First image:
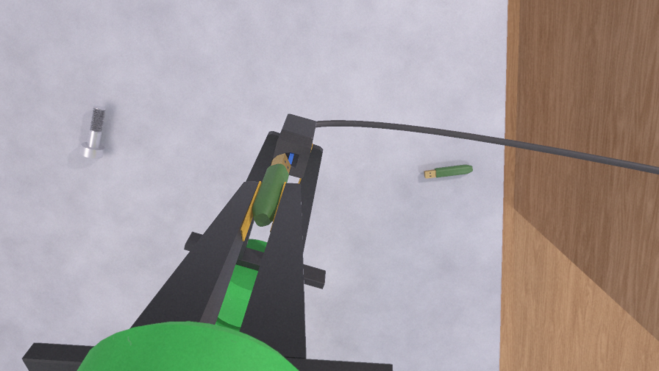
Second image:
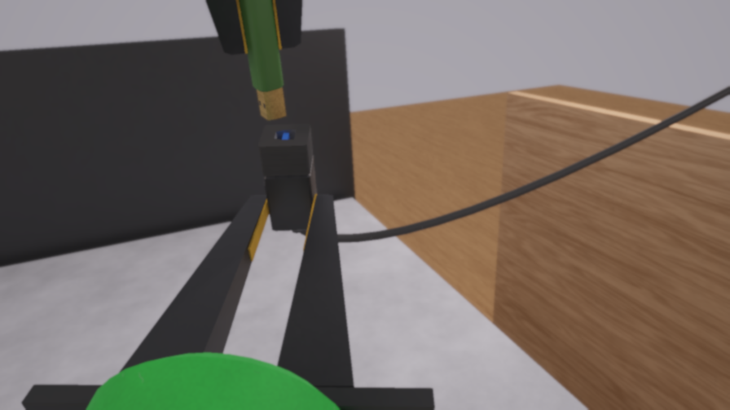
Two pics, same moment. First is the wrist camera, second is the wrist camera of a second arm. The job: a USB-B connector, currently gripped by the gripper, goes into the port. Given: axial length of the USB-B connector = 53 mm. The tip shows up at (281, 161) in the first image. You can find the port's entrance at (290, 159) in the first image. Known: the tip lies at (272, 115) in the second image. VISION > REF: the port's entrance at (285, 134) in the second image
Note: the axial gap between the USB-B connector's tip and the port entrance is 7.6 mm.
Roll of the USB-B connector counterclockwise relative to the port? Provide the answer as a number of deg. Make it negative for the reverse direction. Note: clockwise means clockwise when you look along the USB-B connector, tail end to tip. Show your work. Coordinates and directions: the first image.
Across its tip, its midline runs from (275, 163) to (288, 159)
Matched to the port, that would run from (275, 159) to (288, 163)
So it's rolled about 36° counterclockwise
Final answer: 36
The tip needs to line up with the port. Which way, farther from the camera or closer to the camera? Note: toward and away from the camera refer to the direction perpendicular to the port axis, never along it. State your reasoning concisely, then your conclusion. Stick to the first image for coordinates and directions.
The first image: tip at (281, 161), port at (290, 159)
The second image: tip at (272, 115), port at (285, 134)
Let g be the gap along the axis, d the offset away from the first image's camera, and s the offset to the right in the first image
s ≈ -4.1 mm
In the first image it looks 2.2 mm out along the axis: 0.46 g + 0.89 d + 0.02 s = 2.2
In the second image it looks 7.8 mm out along the axis: 0.9 g - 0.42 d - 0.09 s = 7.8
Solving: g = 7.6 mm, d = -1.4 mm
Final answer: Farther
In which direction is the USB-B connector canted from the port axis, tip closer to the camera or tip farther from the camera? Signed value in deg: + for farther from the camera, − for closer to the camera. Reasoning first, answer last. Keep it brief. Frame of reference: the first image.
If it were straight, the USB-B connector would be seen about 28° from end-on
It's seen about 30° from end-on
Its tail end leans 30 - 28 = 2° farther from the camera, so its tip points closer to the camera
Final answer: -2
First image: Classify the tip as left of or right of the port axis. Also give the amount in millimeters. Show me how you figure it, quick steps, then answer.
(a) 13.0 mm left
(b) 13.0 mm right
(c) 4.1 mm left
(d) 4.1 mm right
Tip at (281, 161), port at (290, 159)
Gap along the axis ≈ 7.6 mm
Pushed straight in, it lands at (283, 155)
Its miss has a component of 7.6 px left
Scale that way ≈ 1.85 px/mm
Offset = 7.6 / 1.85 = 4.1 mm
Final answer: c
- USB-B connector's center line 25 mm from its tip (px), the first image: (273, 186)
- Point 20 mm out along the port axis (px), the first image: (285, 177)
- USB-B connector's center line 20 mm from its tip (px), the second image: (265, 65)
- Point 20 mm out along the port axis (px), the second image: (278, 86)
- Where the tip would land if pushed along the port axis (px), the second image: (275, 133)
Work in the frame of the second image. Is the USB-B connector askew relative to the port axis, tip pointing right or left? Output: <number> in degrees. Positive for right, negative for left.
1
